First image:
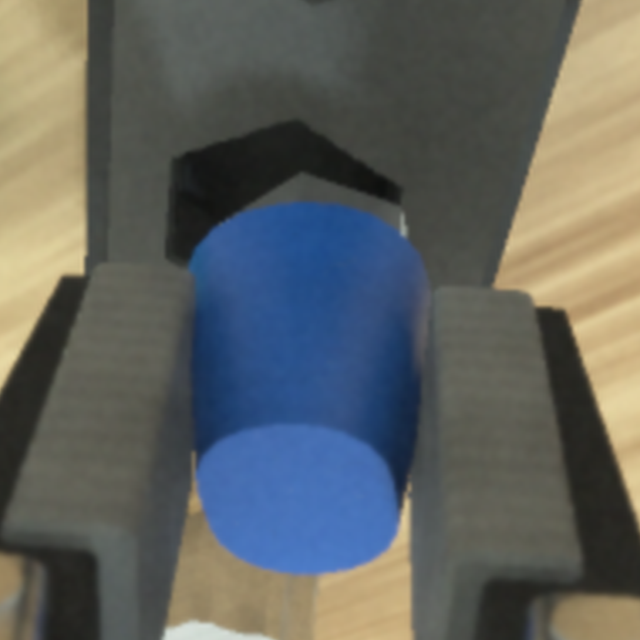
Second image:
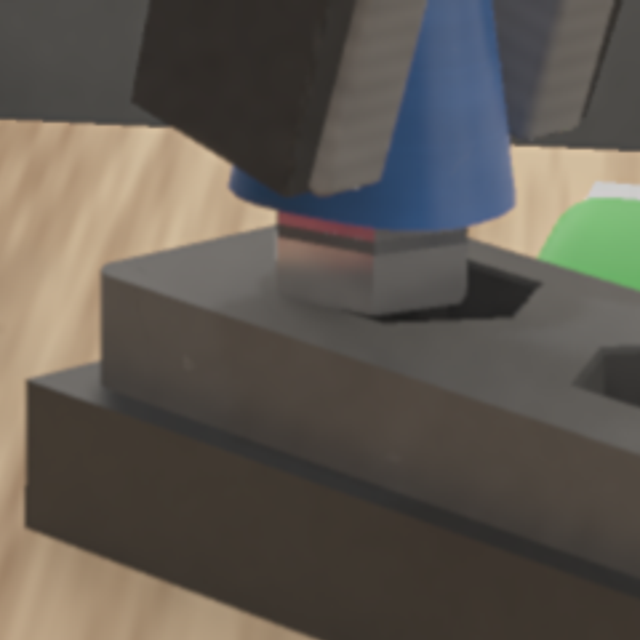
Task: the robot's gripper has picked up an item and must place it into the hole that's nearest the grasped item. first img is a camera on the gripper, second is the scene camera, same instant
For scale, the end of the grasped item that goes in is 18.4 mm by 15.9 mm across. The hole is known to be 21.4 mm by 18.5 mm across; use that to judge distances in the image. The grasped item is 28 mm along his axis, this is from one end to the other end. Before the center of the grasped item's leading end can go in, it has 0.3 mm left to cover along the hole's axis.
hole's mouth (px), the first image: [280, 224]
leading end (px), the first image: [317, 252]
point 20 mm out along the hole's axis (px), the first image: [263, 394]
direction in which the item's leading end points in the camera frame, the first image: [0.06, -0.77, 0.63]
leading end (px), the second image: [369, 285]
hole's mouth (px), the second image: [417, 287]
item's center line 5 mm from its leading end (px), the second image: [371, 228]
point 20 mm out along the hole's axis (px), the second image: [425, 59]
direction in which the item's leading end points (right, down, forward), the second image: [-0.07, 0.94, 0.35]
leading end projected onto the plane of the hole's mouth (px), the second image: [369, 289]
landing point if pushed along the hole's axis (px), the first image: [318, 249]
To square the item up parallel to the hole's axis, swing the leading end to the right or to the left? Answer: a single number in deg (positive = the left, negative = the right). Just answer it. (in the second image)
0
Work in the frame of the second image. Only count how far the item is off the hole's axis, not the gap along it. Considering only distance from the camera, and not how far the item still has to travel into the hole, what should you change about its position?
Move it farther from the camera
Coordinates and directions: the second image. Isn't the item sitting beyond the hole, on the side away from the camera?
No
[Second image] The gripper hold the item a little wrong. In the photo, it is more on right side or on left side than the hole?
Left side
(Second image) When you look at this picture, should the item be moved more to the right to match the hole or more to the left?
right
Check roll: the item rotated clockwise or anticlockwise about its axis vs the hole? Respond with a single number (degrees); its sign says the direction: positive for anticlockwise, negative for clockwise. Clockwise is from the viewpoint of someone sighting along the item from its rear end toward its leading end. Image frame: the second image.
16
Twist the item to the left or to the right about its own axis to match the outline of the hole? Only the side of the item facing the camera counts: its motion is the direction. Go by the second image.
left
